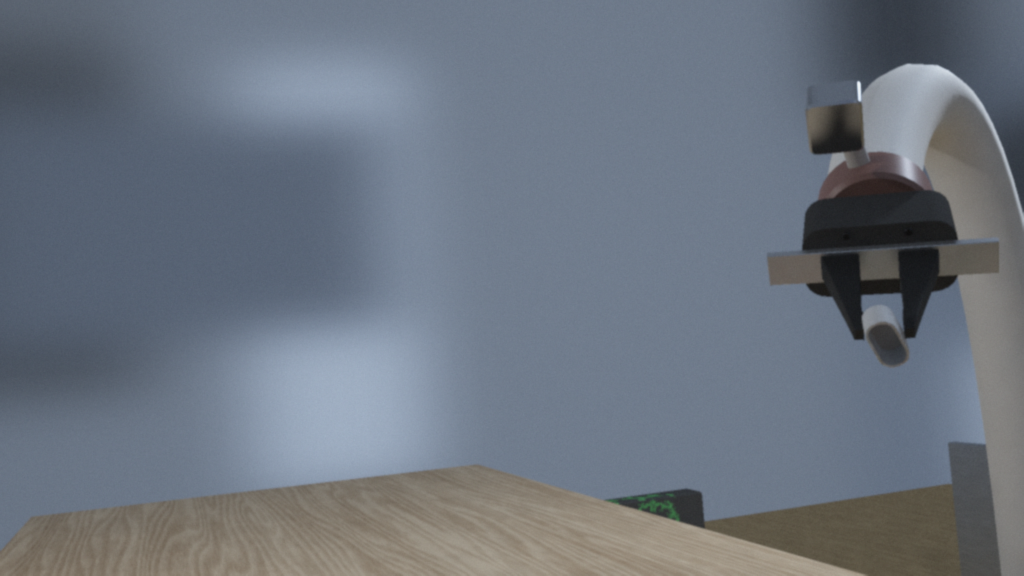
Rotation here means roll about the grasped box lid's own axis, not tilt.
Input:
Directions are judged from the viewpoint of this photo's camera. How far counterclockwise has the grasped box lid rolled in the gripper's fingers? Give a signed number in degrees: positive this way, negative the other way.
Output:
22
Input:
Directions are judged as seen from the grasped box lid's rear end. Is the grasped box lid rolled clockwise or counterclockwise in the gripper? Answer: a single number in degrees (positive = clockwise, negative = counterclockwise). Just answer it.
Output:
22
